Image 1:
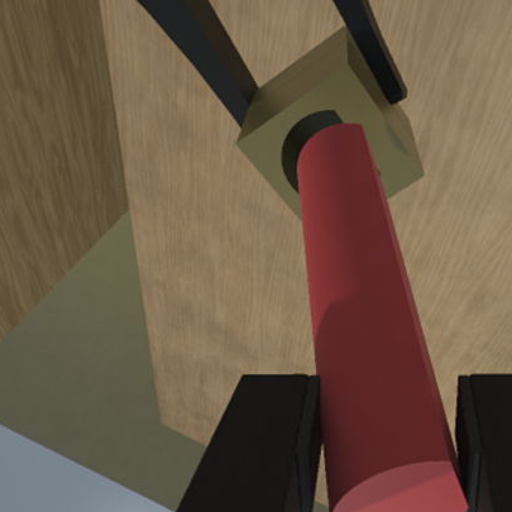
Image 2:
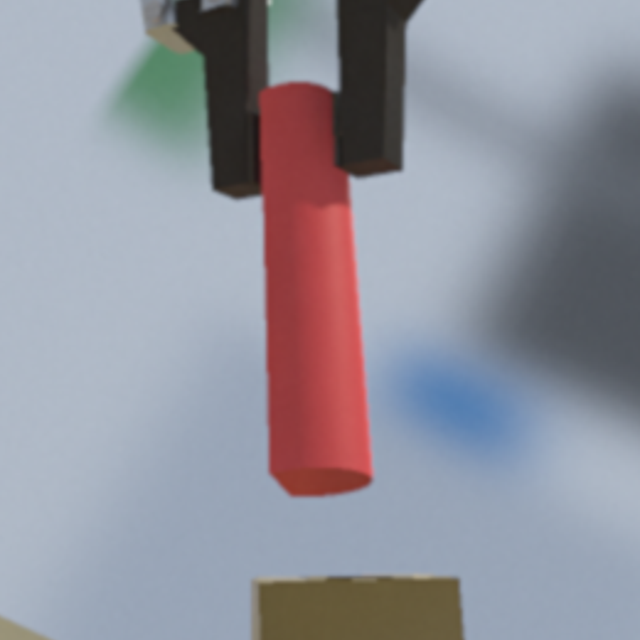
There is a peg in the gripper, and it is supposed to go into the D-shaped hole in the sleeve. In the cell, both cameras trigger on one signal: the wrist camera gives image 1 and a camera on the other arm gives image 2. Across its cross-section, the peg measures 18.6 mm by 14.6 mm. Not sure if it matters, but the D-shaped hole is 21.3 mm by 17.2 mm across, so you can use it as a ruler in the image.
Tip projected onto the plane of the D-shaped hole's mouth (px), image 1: (346, 142)

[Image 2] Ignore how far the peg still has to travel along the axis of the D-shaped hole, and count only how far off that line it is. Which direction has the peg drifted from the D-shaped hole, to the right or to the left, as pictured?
It has drifted to the left.

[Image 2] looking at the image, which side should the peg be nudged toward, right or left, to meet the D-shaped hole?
right
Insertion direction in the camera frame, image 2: [0.02, 0.95, -0.31]
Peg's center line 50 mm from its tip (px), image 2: (300, 209)
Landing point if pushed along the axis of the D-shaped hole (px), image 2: (316, 578)
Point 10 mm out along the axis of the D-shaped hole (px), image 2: (342, 510)

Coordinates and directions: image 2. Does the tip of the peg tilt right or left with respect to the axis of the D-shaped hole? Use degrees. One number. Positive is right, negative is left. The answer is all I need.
1
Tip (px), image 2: (313, 483)
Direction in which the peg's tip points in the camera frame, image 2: [0.03, 0.89, -0.46]
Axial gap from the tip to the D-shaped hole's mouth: 14 mm
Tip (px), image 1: (347, 168)
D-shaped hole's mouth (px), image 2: (345, 577)
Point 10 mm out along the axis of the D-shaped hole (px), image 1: (332, 179)
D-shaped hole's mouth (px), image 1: (332, 160)

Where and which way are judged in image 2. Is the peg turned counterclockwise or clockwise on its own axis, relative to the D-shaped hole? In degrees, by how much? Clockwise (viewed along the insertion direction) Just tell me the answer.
Clockwise, 17°

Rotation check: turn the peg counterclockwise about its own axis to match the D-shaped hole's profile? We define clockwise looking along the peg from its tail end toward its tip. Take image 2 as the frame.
Yes

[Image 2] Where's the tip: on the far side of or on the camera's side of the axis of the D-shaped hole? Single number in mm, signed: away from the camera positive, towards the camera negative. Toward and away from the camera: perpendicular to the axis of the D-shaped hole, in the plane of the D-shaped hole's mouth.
-2

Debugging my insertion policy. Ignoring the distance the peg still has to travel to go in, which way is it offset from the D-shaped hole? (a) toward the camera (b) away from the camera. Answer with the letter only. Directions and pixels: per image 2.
a

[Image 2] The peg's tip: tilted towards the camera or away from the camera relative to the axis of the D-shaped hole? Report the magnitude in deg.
Towards, 10°
